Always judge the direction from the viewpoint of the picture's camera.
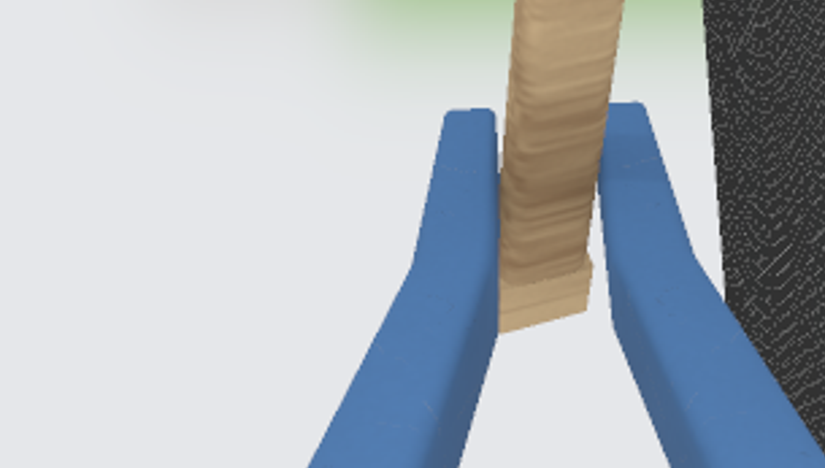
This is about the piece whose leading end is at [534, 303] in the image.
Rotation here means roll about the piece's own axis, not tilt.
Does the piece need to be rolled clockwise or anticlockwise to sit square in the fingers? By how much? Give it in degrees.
18.1° clockwise
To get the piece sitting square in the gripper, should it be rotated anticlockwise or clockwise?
clockwise
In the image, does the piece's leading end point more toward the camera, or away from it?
away
